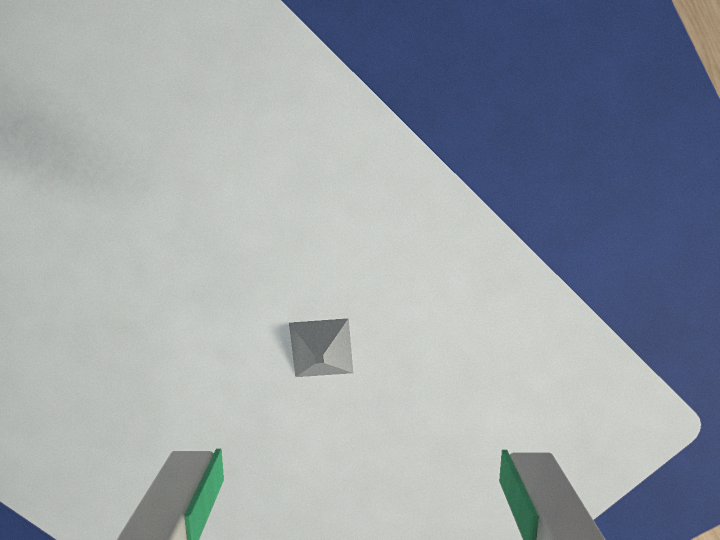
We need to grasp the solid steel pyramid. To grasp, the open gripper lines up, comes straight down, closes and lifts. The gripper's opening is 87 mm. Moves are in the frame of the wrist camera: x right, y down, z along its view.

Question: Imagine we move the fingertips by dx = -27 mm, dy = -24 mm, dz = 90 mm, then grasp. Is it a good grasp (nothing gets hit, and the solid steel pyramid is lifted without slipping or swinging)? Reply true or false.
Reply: false

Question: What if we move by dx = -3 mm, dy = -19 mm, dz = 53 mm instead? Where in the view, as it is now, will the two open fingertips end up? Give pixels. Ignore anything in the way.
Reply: [251, 368] and [456, 369]

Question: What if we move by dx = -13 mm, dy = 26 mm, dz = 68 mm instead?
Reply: [236, 460] and [426, 461]

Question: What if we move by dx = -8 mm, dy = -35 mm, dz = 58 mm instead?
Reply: [243, 330] and [443, 330]

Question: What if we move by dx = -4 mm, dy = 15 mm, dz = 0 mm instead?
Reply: [211, 510] and [487, 511]

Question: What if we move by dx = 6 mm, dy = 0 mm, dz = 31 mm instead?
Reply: [262, 431] and [492, 432]

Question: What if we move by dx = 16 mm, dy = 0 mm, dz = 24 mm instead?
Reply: [286, 437] and [525, 438]

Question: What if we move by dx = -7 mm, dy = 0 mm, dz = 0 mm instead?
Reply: [200, 463] and [477, 465]
